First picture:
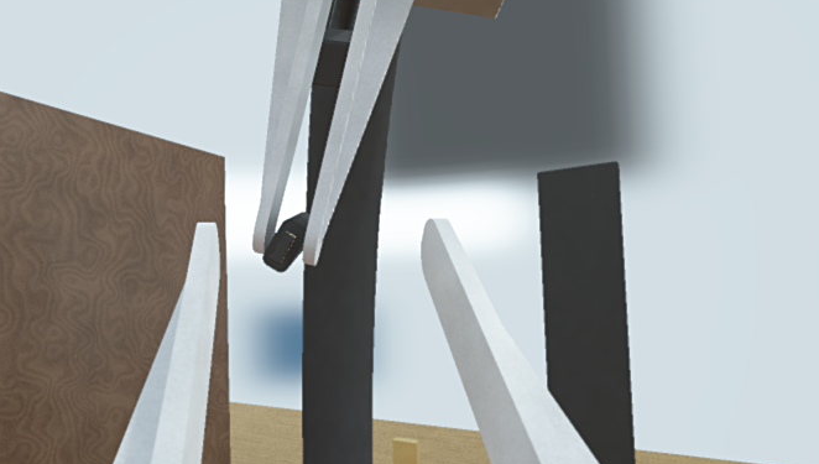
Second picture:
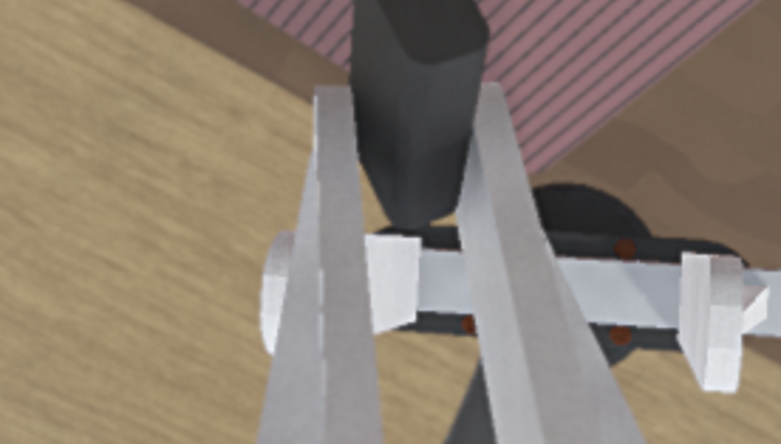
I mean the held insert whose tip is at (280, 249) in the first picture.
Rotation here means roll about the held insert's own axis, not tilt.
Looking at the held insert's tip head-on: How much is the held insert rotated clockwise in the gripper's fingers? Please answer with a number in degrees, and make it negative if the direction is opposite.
20

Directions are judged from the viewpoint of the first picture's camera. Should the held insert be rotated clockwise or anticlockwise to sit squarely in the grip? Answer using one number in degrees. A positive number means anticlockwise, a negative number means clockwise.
20

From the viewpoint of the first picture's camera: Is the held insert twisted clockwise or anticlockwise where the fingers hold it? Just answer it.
clockwise
